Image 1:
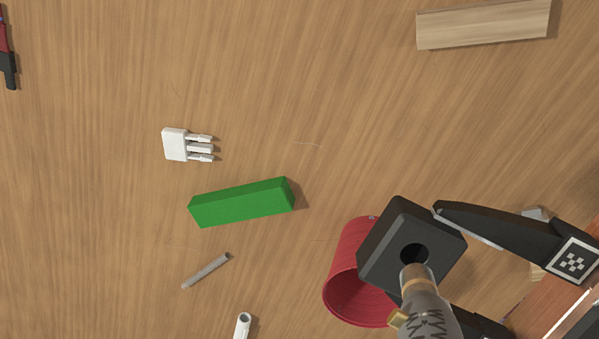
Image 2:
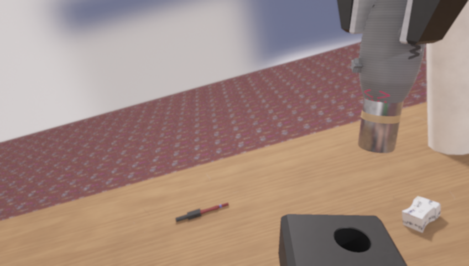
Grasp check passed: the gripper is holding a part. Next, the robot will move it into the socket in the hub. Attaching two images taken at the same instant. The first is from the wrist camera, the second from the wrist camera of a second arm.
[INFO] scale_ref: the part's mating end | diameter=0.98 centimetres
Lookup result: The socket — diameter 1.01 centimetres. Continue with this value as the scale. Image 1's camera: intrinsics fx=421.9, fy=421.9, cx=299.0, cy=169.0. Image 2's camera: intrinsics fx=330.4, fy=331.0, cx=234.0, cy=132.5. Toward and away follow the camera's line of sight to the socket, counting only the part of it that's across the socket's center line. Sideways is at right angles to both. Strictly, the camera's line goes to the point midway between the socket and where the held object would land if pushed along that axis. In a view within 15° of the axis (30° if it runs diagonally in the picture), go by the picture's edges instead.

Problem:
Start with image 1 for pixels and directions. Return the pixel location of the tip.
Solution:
(416, 276)
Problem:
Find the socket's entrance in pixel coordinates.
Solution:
(414, 255)
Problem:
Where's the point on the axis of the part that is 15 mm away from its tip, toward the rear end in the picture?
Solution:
(423, 308)
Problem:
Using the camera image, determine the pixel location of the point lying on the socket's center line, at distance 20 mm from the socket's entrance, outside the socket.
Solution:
(427, 291)
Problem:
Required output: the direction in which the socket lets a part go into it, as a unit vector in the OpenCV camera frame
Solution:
[0.04, -0.38, 0.92]
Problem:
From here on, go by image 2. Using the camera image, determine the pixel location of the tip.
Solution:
(375, 147)
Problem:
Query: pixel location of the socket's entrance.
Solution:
(352, 238)
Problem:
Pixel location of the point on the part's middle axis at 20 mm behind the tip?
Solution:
(386, 75)
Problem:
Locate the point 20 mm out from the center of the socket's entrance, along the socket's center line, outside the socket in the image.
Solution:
(363, 179)
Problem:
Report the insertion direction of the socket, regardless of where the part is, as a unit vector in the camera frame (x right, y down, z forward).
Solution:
[0.00, 0.91, 0.41]
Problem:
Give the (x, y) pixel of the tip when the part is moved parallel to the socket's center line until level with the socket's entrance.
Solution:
(361, 218)
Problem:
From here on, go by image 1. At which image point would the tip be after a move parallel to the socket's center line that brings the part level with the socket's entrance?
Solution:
(401, 233)
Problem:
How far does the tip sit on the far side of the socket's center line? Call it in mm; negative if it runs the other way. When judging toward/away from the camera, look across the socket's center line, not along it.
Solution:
-10.6
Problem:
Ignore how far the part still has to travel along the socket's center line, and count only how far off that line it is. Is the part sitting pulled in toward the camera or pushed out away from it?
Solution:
Pulled in toward the camera, 10.6 mm.
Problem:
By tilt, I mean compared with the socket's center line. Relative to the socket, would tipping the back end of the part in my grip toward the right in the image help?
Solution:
Yes
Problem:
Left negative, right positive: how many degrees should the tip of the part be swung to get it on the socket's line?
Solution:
-3.8°
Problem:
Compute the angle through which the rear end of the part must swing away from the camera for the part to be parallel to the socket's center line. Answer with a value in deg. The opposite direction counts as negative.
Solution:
+5.2
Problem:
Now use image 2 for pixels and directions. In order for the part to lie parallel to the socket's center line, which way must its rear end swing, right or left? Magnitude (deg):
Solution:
2.0° right
